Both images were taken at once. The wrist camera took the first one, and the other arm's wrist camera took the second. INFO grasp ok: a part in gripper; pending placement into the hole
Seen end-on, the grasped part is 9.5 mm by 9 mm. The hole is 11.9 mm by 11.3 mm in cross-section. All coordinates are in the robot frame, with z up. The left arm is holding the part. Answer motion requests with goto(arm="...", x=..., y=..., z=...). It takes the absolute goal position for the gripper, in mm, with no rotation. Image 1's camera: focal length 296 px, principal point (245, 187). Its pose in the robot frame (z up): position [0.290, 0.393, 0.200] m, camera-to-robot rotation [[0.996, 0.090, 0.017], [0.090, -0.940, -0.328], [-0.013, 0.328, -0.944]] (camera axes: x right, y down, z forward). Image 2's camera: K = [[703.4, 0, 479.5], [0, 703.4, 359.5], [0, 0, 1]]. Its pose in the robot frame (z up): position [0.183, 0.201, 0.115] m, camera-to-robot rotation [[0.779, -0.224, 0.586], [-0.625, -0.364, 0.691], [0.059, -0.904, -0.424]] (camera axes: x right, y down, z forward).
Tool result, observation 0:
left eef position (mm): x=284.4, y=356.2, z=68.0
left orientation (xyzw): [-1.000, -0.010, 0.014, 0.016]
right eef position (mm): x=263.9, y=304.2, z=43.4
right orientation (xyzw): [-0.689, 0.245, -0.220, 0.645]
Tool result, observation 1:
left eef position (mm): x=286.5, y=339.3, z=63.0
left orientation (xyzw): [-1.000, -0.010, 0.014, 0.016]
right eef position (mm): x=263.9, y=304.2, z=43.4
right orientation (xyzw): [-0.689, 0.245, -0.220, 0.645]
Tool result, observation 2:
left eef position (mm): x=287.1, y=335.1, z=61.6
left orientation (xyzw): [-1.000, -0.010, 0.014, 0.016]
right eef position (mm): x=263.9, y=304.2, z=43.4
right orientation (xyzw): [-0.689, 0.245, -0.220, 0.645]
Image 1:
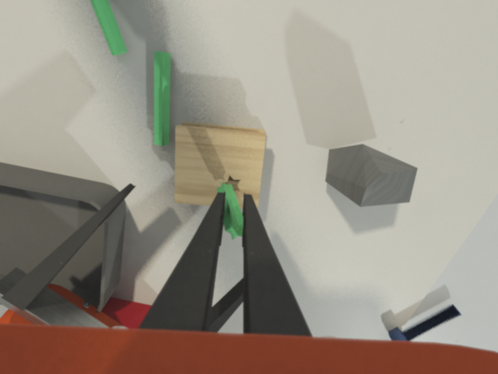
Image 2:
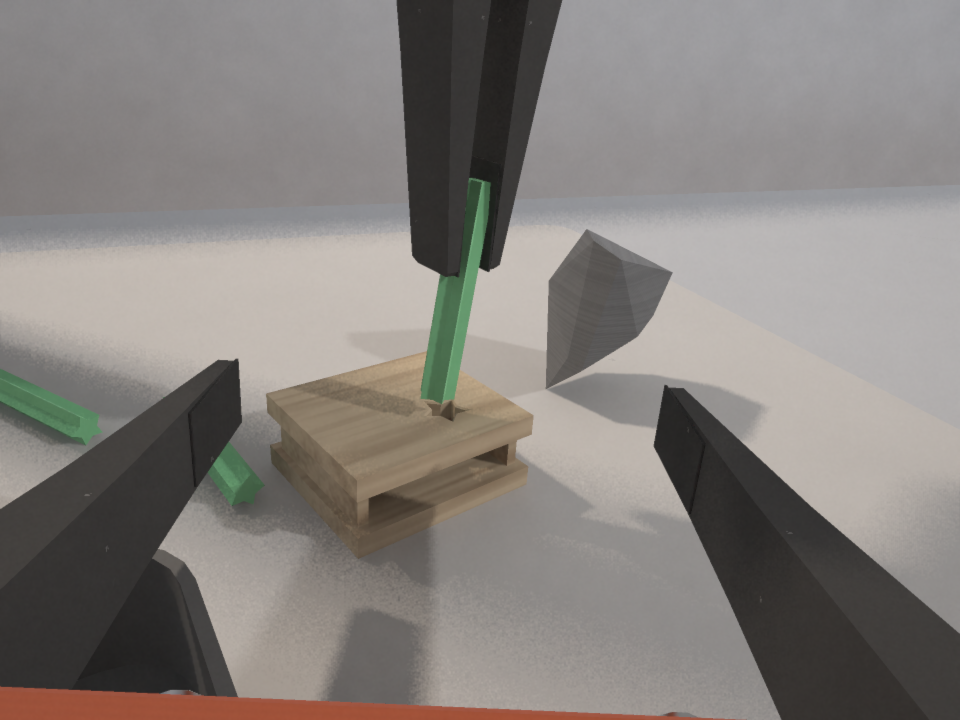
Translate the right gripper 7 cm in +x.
goto(arm="right", x=333.9, y=304.2, z=43.4)
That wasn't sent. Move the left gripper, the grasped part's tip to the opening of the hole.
goto(arm="left", x=291.1, y=336.1, z=56.3)
